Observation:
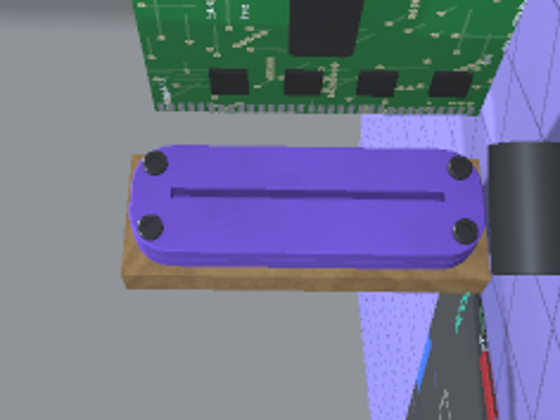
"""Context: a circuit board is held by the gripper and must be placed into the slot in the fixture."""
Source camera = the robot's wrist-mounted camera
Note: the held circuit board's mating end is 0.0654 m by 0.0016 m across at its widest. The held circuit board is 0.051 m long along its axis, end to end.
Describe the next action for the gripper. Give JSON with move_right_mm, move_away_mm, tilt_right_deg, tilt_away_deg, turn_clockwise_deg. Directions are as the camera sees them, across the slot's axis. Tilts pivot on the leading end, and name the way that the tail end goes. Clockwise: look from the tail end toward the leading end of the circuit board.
{"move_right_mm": 0.1, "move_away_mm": 0.0, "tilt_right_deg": 0, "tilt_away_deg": 0, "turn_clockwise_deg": 0}
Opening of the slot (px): [308, 194]
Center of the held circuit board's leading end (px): [317, 110]
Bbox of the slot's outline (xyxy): [171, 187, 444, 201]
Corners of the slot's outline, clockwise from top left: [172, 187], [443, 191], [444, 201], [171, 198]
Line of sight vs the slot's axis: 22 degrees
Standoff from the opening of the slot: 46.0 mm
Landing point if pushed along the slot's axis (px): [307, 194]
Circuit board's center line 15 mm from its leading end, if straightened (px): [321, 75]
